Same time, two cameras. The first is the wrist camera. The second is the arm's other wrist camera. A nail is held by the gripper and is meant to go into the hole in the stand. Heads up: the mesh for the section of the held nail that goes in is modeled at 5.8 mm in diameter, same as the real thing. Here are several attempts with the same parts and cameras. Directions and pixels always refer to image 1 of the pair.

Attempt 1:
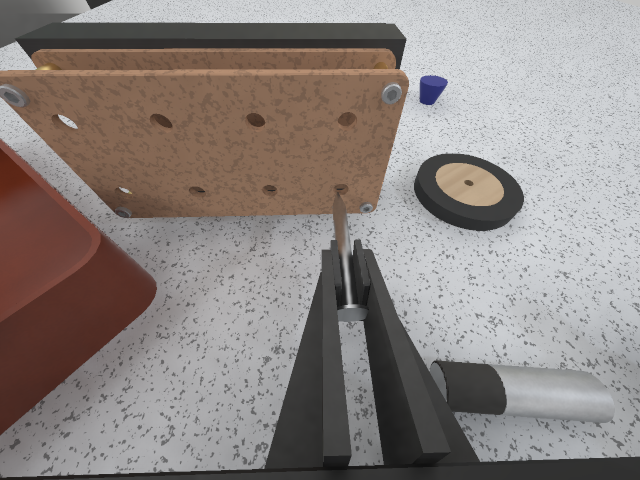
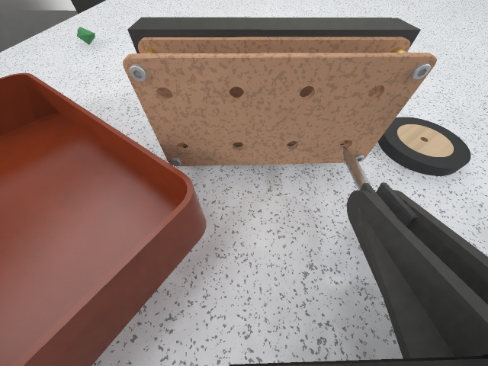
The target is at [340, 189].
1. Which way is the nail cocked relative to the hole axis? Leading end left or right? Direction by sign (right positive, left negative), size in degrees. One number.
0
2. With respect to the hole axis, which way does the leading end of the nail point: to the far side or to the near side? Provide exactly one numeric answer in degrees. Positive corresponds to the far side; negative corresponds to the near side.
0
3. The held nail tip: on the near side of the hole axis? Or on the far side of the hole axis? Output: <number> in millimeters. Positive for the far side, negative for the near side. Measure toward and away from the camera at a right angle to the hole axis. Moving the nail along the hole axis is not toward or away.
0.3
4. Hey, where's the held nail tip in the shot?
[337, 192]
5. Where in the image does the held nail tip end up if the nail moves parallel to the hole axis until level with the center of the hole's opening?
[337, 190]
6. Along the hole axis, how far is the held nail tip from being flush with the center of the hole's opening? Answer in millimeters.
1.3 mm

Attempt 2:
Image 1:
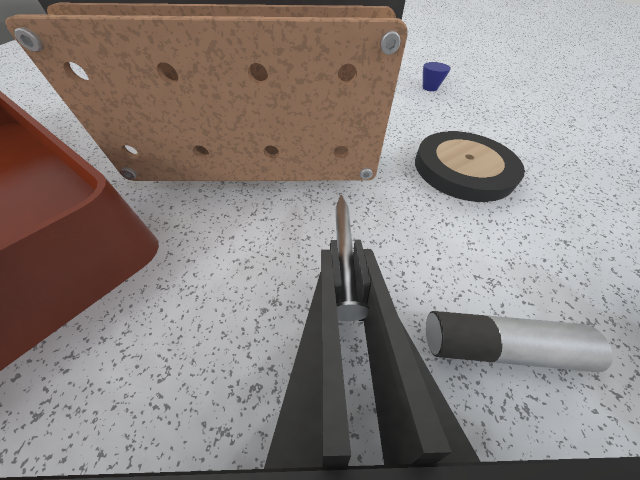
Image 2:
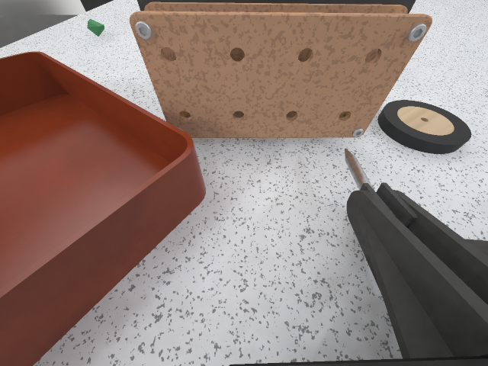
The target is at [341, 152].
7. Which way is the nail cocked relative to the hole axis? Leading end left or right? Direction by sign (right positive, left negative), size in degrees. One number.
1
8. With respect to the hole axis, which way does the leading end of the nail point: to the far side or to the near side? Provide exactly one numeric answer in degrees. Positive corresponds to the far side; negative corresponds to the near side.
2
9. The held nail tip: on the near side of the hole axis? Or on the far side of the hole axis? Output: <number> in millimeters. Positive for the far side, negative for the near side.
11.8
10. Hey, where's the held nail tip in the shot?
[341, 195]
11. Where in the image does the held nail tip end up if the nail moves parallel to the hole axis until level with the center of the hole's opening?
[339, 173]
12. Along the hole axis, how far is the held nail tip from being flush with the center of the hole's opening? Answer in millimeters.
15.7 mm

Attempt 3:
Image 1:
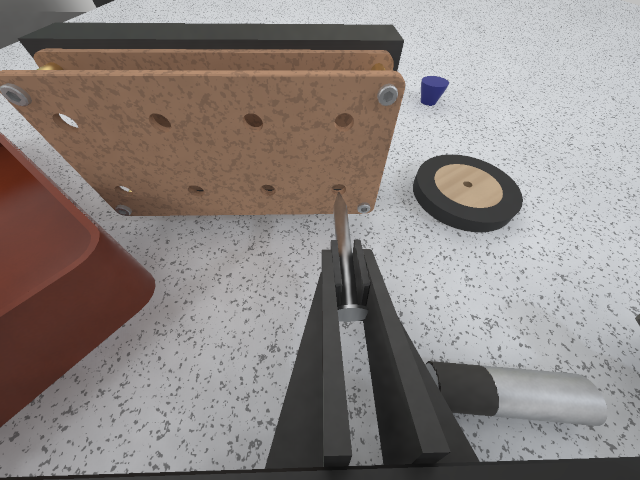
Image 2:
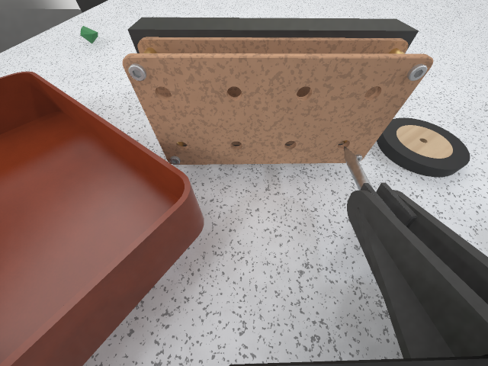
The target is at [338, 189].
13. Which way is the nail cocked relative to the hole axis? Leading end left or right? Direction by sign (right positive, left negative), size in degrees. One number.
0
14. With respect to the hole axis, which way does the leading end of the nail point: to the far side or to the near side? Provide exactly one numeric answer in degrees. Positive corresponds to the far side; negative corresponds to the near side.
0
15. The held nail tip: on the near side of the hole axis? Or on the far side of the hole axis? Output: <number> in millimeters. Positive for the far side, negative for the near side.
0.0
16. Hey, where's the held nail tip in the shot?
[338, 192]
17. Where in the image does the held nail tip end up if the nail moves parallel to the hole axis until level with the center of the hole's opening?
[338, 189]
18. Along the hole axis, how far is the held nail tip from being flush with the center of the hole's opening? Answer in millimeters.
1.7 mm

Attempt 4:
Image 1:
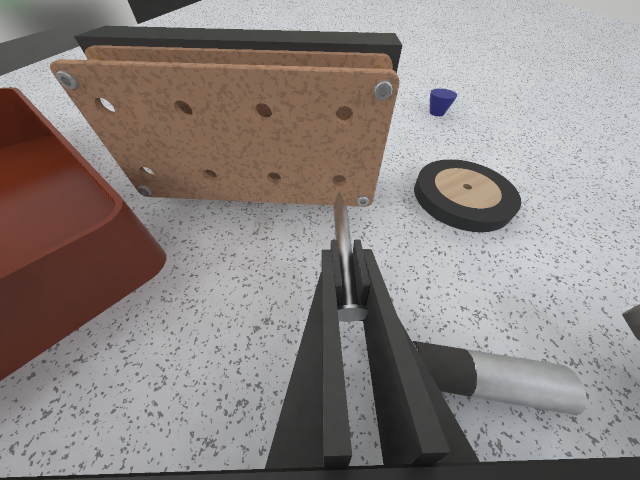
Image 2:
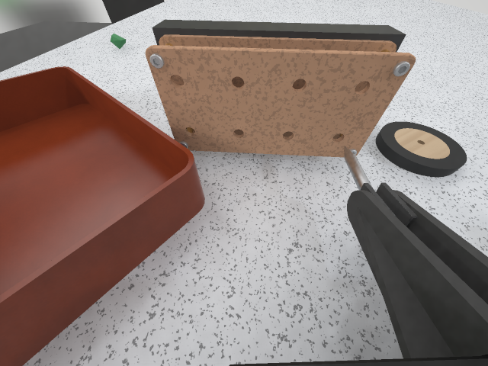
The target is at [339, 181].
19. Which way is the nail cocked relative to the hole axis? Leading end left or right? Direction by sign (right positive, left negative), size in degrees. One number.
-4
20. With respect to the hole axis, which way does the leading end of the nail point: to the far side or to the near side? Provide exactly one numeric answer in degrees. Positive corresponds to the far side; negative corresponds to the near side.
-3
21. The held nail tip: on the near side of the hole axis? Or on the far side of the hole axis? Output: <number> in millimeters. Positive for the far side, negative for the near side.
-2.5
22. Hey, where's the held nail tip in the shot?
[338, 192]
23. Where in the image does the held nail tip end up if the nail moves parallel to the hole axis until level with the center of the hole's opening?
[338, 176]
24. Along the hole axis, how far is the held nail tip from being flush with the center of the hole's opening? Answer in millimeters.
11.3 mm

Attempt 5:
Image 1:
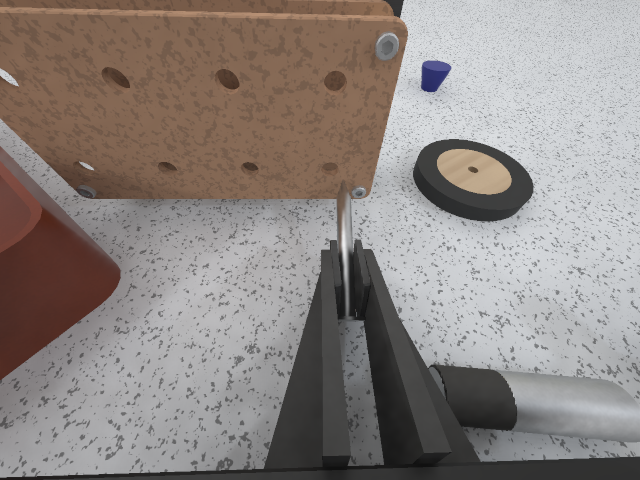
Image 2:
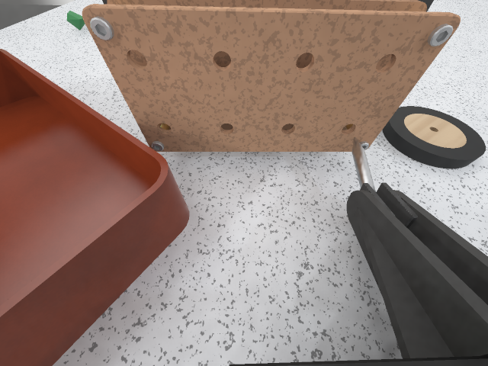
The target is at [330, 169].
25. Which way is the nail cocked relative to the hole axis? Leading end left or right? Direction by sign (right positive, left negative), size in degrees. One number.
3
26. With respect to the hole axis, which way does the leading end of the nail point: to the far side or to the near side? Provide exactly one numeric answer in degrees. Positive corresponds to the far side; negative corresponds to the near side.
-15
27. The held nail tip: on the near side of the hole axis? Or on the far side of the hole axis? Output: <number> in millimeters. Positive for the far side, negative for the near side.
6.0
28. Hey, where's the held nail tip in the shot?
[343, 180]
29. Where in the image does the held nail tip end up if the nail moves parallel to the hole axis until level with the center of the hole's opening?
[343, 179]
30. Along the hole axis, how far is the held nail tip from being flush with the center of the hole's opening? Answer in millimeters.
0.3 mm
